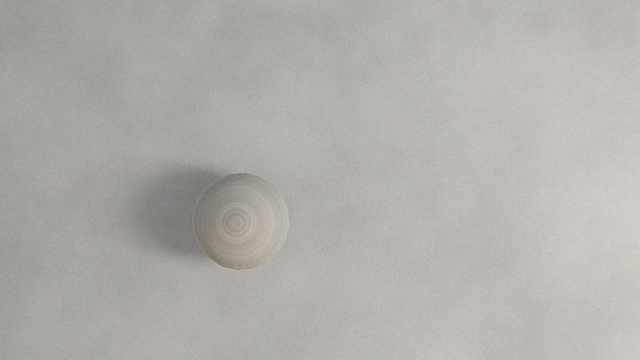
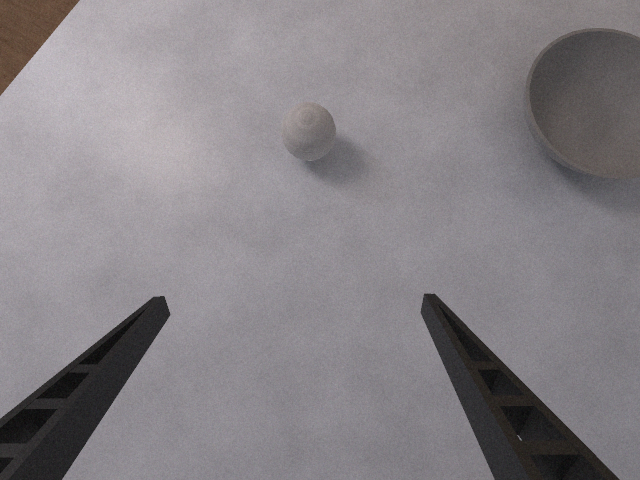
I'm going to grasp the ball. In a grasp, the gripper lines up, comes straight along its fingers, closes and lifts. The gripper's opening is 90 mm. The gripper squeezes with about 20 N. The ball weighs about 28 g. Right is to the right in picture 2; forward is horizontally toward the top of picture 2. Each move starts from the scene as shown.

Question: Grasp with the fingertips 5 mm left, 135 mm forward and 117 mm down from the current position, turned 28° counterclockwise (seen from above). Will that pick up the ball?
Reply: Yes.

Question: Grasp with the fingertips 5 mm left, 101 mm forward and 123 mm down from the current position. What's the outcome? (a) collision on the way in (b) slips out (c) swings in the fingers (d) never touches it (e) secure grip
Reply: d

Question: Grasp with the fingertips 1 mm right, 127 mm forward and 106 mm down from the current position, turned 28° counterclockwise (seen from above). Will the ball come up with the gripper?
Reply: Yes.

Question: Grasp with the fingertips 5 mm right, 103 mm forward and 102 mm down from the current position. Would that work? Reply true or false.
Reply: false

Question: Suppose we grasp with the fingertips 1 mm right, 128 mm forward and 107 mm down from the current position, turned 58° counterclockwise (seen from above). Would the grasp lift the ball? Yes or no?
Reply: Yes
